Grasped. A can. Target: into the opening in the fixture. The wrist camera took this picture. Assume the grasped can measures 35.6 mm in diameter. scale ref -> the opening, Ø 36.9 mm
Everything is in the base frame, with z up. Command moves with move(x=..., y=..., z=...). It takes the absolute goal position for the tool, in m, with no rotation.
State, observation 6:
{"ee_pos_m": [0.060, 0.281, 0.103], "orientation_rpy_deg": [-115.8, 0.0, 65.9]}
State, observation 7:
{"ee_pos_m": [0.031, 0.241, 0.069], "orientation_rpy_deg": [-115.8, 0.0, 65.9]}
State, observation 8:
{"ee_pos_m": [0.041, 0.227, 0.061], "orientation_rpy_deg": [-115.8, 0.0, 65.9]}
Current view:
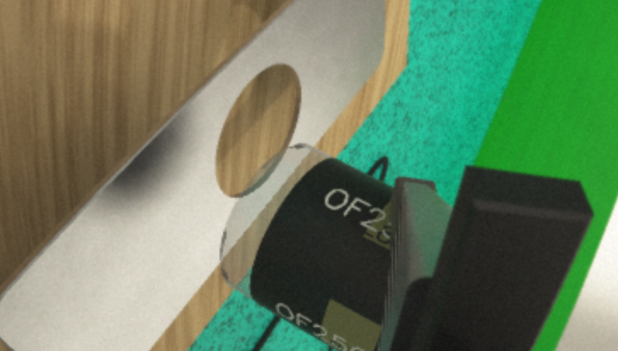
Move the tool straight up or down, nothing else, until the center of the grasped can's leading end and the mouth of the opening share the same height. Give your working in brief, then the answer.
Now at [0.041, 0.227, 0.061]
Move by [0.000, 0.000, -0.018]
x: 0.041 + 0.000 = 0.041
y: 0.227 + 0.000 = 0.227
z: 0.061 - 0.018 = 0.043
=> move(x=0.041, y=0.227, z=0.043)
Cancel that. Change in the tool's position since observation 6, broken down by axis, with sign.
[-0.019, -0.054, -0.042]
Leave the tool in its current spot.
move(x=0.041, y=0.227, z=0.061)
